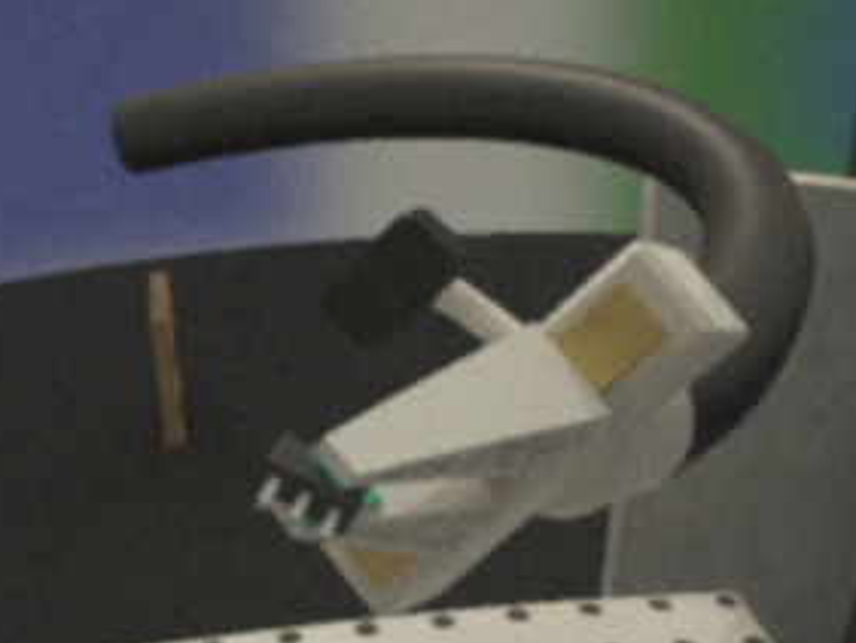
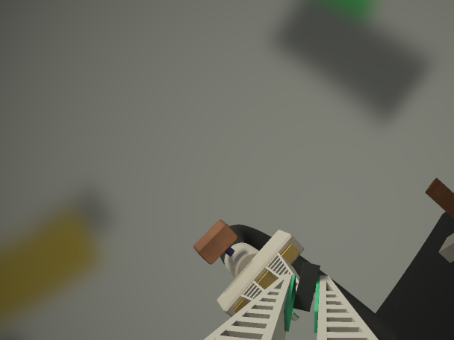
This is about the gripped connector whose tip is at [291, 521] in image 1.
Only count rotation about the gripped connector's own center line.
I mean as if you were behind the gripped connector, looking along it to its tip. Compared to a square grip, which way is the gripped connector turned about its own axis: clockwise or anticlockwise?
clockwise
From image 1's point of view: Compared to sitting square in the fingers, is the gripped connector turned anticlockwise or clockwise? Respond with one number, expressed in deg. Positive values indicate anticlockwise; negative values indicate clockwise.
11.3
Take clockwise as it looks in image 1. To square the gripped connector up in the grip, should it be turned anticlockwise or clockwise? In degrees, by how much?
clockwise, 11.3°
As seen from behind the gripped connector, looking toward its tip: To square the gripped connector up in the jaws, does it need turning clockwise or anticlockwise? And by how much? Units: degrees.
anticlockwise, 11.3°
